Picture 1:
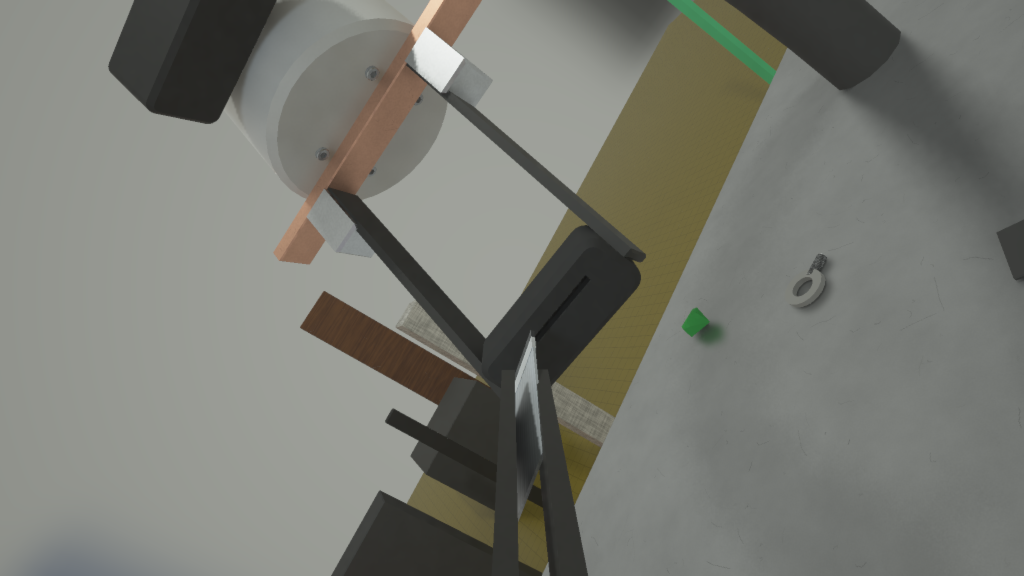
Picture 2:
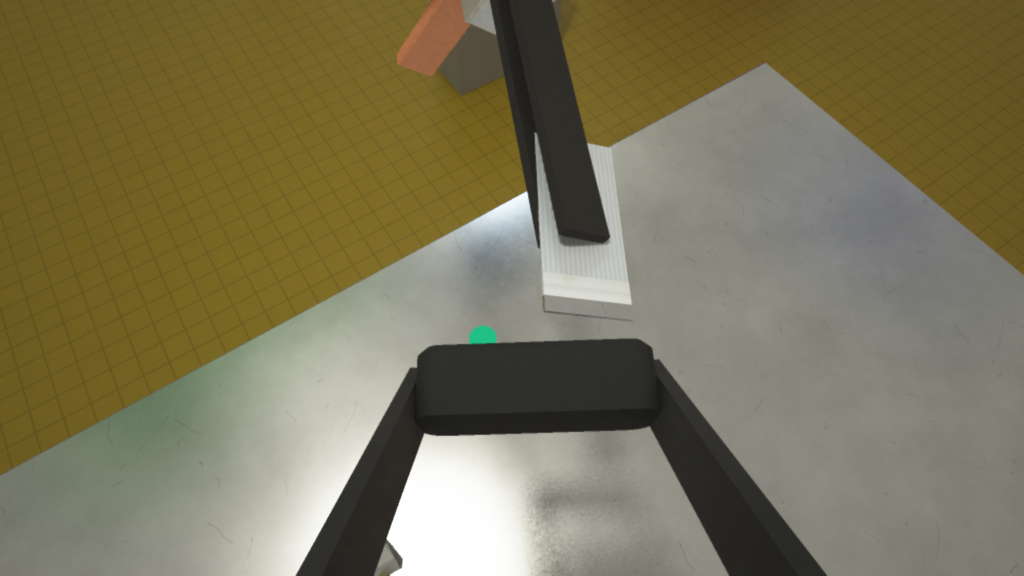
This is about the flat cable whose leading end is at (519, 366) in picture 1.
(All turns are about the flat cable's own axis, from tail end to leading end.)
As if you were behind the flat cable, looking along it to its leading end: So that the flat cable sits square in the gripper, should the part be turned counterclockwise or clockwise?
Counterclockwise

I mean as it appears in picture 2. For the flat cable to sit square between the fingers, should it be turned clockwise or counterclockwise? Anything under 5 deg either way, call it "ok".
Clockwise
